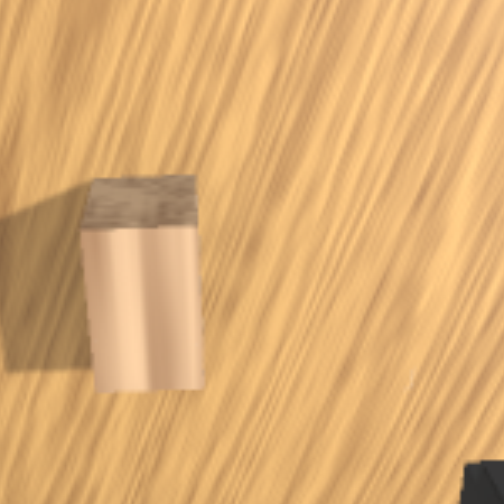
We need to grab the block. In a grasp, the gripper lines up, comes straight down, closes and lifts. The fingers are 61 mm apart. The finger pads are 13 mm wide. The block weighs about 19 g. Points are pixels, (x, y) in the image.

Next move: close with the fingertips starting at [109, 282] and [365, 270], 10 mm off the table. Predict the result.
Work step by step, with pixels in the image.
Way in: a finger hits the block at [98, 351].
Answer: A finger hits the block on the way in.
